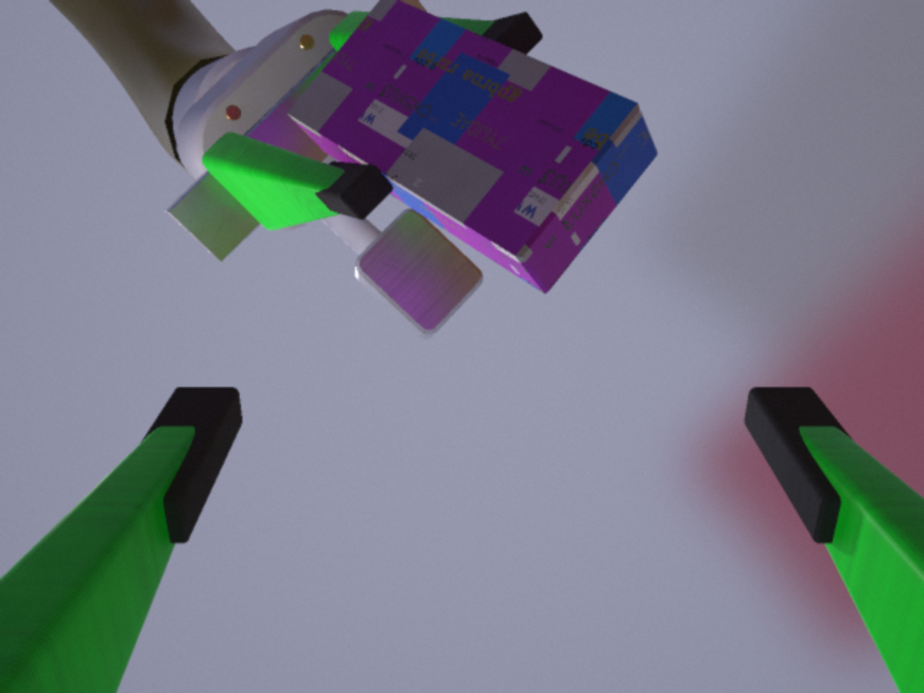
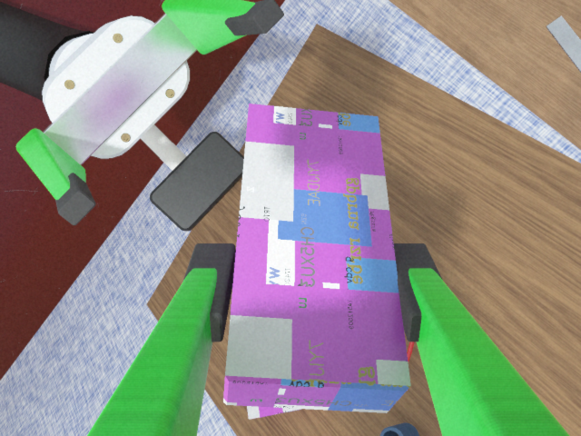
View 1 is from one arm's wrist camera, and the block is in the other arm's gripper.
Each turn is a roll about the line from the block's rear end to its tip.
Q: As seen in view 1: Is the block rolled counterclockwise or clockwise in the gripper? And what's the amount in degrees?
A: 7 deg counterclockwise
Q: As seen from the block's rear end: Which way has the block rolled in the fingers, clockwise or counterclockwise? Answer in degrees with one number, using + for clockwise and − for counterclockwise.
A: 7
